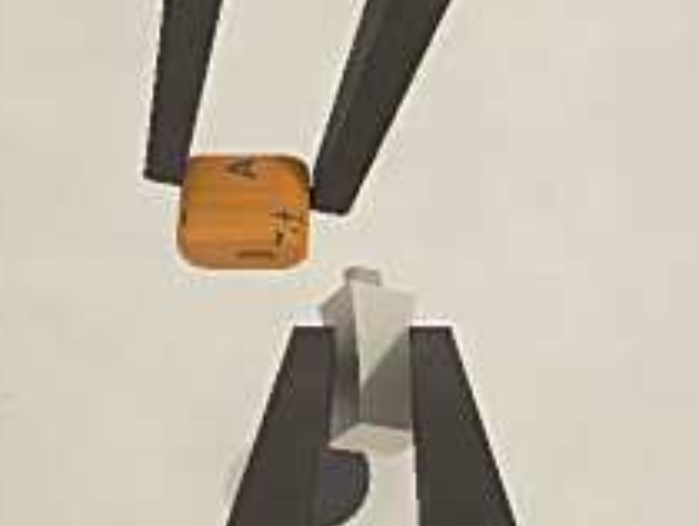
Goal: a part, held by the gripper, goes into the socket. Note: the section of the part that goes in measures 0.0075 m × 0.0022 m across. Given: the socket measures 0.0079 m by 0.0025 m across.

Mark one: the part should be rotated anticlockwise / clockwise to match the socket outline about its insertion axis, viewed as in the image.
anticlockwise

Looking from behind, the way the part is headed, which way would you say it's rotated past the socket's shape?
Clockwise.

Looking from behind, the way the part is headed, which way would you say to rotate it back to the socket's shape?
Counterclockwise.

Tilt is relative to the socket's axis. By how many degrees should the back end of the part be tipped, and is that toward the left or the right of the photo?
4°, toward the left.

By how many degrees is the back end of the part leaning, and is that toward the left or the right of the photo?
4°, toward the right.

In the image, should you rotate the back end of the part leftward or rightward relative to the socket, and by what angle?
Leftward, 4°

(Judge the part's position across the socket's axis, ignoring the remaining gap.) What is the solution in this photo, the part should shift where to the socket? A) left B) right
A

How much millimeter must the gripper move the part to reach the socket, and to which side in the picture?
18.9 mm to the left

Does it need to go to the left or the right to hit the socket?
left
